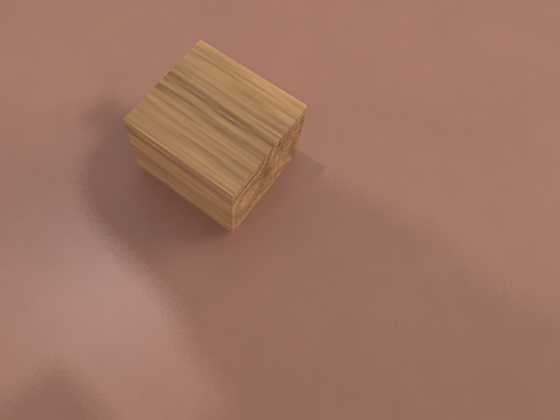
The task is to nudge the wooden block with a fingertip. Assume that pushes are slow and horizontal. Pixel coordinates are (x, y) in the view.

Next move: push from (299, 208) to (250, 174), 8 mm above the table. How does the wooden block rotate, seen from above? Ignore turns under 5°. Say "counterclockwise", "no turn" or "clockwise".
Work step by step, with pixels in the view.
In the view, it goes mostly left.
The center of mass is at (216, 137). Projected to the push's height, it's at (217, 150).
The push's line passes through the center of mass.
Pushing left, through the center of mass, slides it with almost no turn.
Answer: no turn
